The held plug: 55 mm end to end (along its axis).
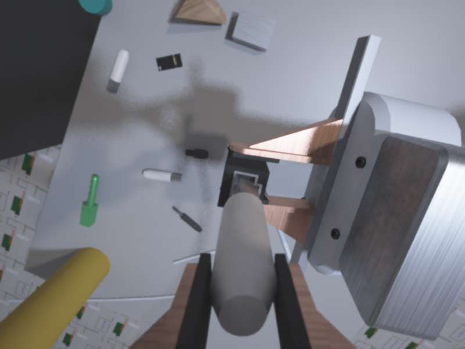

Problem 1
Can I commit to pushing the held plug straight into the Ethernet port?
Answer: No. Turn the held plug 11° counterclockwise, as seen from its tail end. Then guide it straight in.
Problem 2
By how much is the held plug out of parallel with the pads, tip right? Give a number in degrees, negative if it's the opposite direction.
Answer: 0
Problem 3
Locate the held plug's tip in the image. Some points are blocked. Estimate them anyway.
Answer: (242, 194)
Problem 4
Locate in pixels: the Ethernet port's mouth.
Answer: (242, 190)
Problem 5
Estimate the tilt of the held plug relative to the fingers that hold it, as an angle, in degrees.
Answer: 1
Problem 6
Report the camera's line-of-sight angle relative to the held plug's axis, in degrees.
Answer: 22
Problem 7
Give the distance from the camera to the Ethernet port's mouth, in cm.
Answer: 10.0 cm
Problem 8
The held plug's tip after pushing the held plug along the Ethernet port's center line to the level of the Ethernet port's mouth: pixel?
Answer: (242, 190)
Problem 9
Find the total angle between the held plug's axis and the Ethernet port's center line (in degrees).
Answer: 0
